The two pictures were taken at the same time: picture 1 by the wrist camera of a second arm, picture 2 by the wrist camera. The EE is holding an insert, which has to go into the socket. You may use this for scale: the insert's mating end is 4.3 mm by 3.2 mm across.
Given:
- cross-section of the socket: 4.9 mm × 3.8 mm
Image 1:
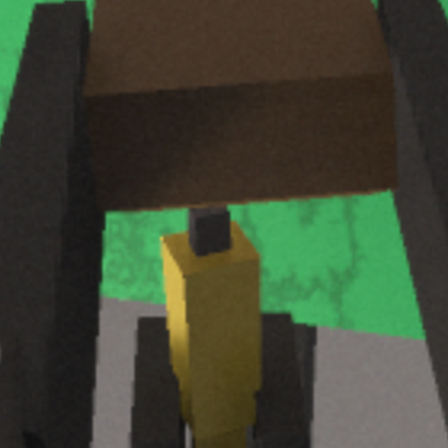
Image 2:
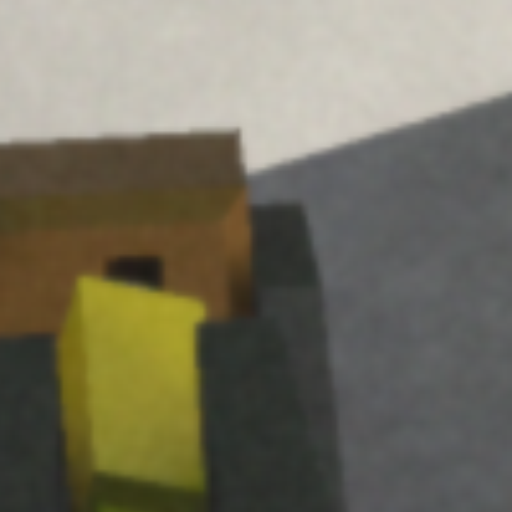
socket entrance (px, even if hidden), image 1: [197, 141]

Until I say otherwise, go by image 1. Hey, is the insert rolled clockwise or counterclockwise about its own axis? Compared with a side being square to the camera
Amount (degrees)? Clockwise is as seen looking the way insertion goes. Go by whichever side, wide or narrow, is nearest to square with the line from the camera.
Can't tell exactly from this view: somewhere between 31 deg clockwise and 1 deg counterclockwise. I'd look again from closer, or from another side.

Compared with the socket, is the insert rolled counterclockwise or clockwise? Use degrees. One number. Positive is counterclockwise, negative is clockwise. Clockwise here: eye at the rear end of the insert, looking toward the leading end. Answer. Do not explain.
-19
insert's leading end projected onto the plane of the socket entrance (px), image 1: [199, 122]
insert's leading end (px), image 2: [124, 299]
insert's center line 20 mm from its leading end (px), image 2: [136, 461]

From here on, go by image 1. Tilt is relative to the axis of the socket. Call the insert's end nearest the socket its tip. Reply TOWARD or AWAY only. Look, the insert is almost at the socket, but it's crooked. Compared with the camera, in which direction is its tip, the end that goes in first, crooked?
AWAY

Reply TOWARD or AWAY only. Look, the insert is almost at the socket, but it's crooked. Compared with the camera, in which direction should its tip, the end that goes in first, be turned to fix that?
TOWARD
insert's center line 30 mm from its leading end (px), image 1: [217, 435]

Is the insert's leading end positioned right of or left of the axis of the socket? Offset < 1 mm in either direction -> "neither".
neither

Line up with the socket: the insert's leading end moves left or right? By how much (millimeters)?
0 mm
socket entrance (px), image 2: [132, 278]

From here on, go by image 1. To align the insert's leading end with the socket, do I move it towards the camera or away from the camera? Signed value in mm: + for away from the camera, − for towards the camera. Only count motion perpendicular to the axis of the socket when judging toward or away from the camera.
-4
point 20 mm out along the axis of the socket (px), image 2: [130, 389]
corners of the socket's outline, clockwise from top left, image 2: [101, 259], [159, 256], [162, 298], [104, 300]
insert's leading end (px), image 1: [208, 208]
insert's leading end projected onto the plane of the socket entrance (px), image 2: [125, 239]

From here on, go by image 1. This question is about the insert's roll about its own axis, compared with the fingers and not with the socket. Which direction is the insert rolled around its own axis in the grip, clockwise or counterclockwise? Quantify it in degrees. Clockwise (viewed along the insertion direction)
clockwise, 19 deg
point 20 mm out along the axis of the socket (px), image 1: [211, 285]

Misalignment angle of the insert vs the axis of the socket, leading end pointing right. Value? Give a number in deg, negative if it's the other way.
3
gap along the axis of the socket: 12 mm

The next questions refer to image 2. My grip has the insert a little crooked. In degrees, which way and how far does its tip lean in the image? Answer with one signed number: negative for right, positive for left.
3°

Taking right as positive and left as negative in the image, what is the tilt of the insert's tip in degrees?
-3°
